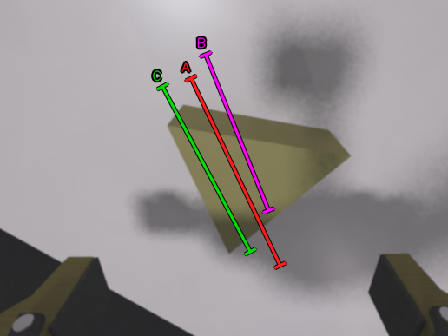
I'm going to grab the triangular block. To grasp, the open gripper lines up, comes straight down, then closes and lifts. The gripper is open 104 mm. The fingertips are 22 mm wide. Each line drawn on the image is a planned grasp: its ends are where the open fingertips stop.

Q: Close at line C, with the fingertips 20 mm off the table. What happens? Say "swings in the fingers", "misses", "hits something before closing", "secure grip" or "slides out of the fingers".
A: secure grip
